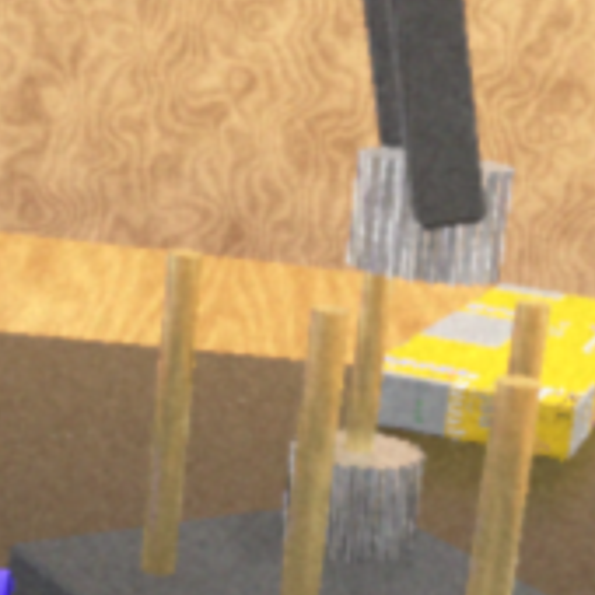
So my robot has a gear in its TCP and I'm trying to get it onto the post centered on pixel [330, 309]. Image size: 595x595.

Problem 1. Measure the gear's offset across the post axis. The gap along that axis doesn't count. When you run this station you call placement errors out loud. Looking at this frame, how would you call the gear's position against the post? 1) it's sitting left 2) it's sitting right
2

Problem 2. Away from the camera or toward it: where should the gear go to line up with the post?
Toward it

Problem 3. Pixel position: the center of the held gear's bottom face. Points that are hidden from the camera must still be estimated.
[423, 270]

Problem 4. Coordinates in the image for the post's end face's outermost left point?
[310, 306]

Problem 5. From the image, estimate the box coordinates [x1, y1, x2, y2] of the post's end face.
[310, 304, 350, 313]

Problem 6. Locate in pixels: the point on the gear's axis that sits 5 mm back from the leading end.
[426, 239]

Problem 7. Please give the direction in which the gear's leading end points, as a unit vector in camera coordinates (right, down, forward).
[-0.13, 0.96, 0.24]

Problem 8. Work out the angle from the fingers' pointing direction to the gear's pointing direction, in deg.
13.6°

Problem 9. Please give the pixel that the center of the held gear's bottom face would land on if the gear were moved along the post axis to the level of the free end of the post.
[421, 285]
